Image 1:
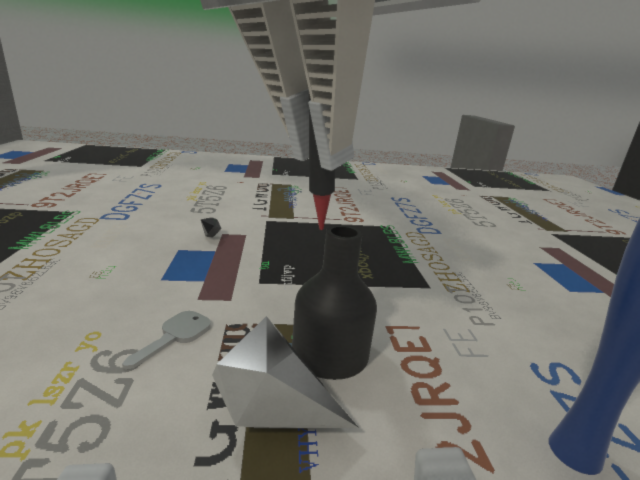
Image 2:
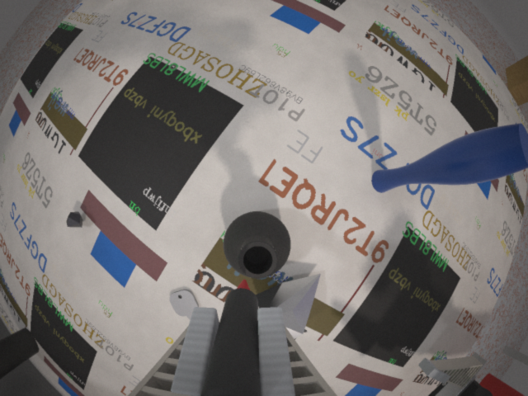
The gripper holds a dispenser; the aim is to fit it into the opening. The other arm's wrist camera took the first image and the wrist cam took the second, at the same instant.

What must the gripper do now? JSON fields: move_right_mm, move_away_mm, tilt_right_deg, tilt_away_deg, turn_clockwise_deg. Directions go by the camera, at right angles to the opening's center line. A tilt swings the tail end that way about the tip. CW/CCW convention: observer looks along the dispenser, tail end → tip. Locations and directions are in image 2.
{"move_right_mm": 6.0, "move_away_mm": -11.0, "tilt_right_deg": 0, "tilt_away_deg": -5, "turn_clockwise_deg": 0}
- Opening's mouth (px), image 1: (344, 231)
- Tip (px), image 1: (321, 228)
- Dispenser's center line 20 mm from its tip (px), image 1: (321, 193)
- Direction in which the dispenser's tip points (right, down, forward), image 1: [-0.01, 0.89, 0.45]
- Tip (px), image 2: (244, 281)
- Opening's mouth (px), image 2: (257, 260)
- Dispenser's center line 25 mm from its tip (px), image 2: (241, 306)
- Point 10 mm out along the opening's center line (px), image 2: (258, 265)
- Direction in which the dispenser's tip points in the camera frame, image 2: [-0.04, -0.03, 1.00]
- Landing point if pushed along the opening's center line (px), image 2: (244, 280)
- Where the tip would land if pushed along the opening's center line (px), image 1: (321, 231)
